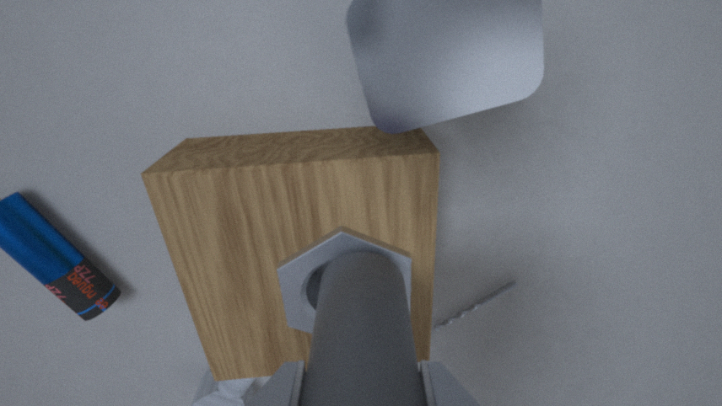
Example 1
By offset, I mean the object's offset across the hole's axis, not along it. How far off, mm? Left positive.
-6.2 mm

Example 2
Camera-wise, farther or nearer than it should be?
Nearer

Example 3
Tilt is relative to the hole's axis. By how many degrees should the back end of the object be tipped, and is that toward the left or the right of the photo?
4°, toward the right.
